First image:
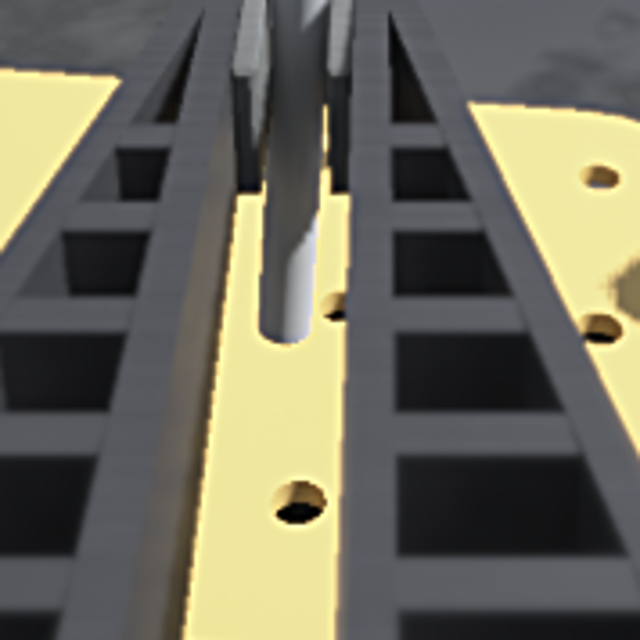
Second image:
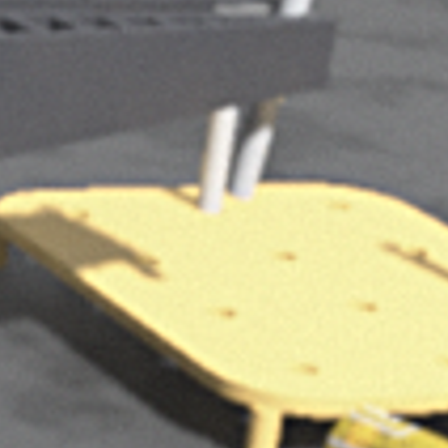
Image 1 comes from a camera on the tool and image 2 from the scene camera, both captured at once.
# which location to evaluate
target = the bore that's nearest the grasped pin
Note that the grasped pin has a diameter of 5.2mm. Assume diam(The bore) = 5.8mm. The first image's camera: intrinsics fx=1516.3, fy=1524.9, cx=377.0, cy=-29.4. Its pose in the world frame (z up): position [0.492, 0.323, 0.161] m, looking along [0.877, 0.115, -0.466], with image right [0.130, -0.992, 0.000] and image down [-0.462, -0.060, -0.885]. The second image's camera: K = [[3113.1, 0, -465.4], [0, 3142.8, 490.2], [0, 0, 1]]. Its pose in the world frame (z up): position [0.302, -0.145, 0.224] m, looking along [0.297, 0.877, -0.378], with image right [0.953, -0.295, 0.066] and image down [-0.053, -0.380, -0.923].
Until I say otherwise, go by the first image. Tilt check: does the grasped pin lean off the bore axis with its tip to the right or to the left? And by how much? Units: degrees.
4.7° left
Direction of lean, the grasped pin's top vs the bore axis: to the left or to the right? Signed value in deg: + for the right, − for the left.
4.7
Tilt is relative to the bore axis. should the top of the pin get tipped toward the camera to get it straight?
yes
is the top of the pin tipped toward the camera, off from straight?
no
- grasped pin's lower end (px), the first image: (283, 330)
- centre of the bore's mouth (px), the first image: (298, 502)
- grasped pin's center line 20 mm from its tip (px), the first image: (295, 145)
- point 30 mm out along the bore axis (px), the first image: (290, 269)
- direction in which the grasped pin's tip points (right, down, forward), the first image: [-0.07, 0.92, 0.38]
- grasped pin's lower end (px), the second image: (237, 196)
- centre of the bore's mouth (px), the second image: (220, 312)
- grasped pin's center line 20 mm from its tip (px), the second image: (267, 93)
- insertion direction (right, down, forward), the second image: [-0.07, 0.92, 0.38]
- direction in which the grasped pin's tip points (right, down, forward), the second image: [-0.19, 0.90, 0.40]
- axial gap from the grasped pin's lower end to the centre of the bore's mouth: 22 mm
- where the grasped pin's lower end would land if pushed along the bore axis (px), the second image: (219, 310)
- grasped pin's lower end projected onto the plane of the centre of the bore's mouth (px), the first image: (290, 499)
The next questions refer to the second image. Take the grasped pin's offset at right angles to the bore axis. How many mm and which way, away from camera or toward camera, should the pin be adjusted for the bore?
1 mm toward the camera.
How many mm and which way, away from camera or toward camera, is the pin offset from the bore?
1 mm away from the camera.
